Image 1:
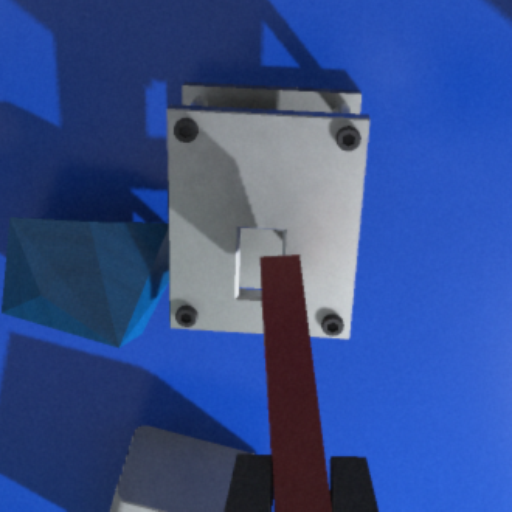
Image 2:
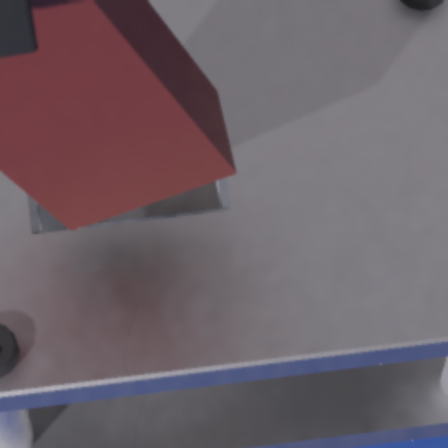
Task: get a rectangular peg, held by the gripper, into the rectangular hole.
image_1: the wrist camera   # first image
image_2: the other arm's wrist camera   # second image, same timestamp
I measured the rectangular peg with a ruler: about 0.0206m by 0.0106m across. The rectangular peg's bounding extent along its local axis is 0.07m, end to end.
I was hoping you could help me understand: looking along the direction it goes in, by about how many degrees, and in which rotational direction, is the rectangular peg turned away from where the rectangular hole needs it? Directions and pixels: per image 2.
3° counterclockwise

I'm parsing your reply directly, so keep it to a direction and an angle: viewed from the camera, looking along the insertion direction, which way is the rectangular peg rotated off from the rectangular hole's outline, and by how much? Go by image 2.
counterclockwise 3°

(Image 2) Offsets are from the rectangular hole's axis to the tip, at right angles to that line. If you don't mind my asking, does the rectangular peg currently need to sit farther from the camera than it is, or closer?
farther

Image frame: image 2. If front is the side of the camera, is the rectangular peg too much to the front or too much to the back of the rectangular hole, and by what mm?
Too much to the front, 6 mm.

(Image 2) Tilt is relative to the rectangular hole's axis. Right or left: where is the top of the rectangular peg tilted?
left

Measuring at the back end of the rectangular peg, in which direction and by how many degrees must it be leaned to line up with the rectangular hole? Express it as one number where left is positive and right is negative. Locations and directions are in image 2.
-19°

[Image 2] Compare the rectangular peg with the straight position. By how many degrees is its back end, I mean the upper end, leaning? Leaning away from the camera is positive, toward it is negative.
-8°

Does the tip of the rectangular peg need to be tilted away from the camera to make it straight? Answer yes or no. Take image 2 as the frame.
no

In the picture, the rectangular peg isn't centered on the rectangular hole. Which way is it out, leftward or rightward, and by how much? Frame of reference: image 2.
Rightward, 3 mm

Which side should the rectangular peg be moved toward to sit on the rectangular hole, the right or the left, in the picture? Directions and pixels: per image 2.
left
